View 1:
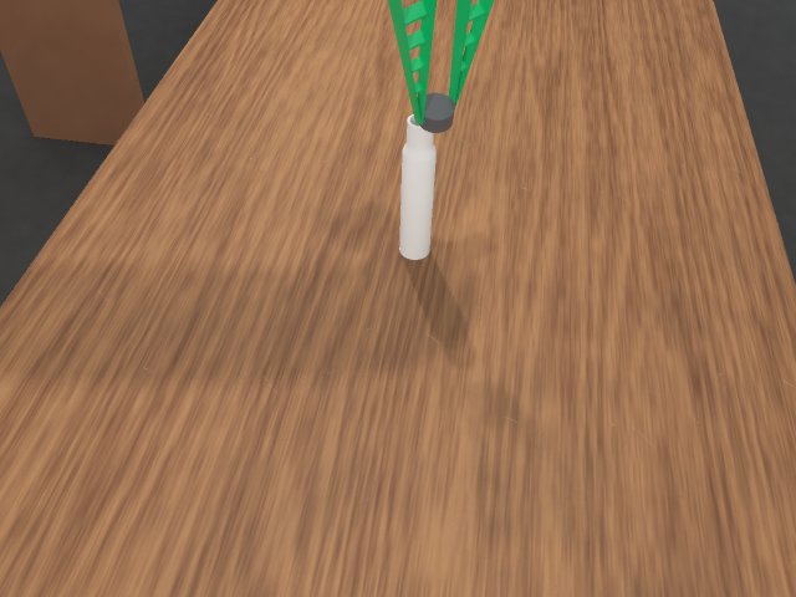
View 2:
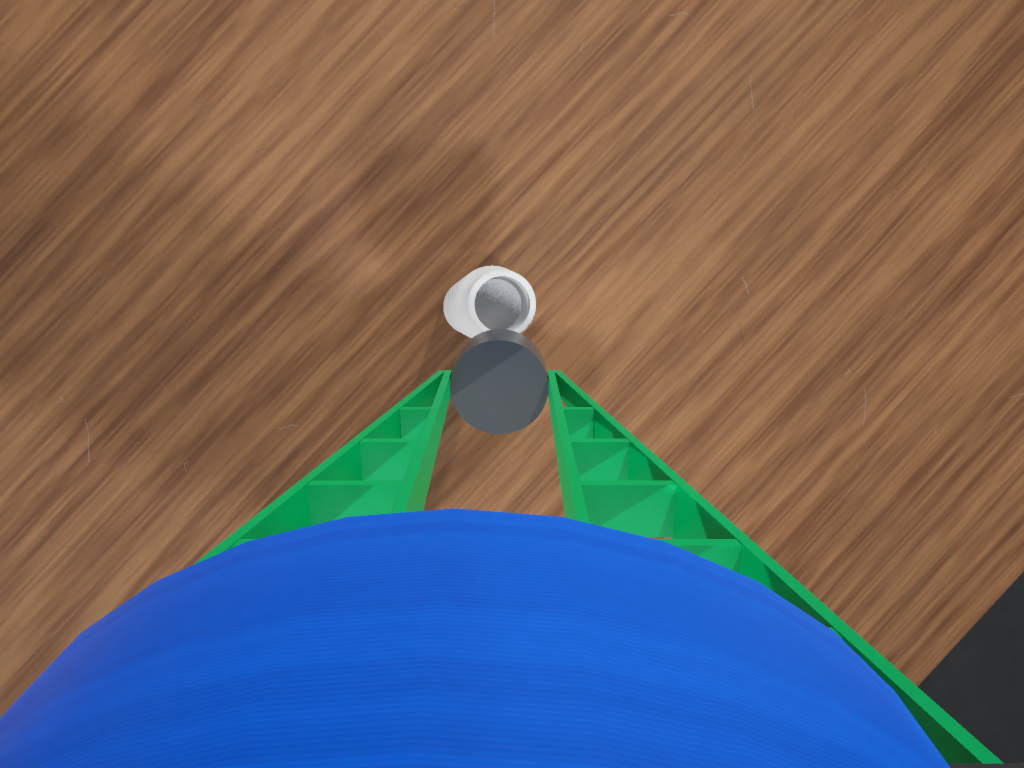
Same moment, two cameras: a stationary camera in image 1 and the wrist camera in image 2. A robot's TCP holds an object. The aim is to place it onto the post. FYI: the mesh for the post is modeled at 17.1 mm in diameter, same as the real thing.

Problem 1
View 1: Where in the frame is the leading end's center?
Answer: [435, 119]
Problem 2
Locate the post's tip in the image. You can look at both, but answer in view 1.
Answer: [420, 120]
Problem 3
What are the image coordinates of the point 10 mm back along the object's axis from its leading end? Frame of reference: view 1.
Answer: [436, 107]
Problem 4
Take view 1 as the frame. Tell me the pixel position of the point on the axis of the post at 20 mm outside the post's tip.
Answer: [422, 91]
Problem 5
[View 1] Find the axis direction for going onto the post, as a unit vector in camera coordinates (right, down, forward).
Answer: [-0.02, 0.68, 0.73]
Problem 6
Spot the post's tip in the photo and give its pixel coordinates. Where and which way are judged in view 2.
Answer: [502, 304]
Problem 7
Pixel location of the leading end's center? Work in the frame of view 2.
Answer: [500, 373]
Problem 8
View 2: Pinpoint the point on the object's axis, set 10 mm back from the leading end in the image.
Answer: [499, 386]
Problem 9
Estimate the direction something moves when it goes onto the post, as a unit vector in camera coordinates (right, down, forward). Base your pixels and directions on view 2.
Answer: [-0.13, -0.10, 0.99]
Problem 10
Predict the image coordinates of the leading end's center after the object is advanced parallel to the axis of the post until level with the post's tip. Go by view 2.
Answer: [495, 370]
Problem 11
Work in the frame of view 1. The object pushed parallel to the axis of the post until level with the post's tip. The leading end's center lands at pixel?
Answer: [434, 133]
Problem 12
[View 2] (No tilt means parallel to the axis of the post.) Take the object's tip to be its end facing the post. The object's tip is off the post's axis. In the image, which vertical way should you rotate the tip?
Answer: Down
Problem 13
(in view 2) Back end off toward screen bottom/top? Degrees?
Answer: Toward screen bottom, 11°
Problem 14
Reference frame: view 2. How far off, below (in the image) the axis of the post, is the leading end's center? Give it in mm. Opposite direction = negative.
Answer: 17
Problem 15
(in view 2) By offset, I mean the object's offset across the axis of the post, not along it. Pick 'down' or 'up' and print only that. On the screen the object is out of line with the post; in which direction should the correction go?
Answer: up
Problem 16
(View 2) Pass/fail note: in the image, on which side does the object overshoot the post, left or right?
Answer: Left
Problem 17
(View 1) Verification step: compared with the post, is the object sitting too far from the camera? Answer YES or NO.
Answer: NO
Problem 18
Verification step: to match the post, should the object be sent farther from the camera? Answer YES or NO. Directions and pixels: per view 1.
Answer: YES
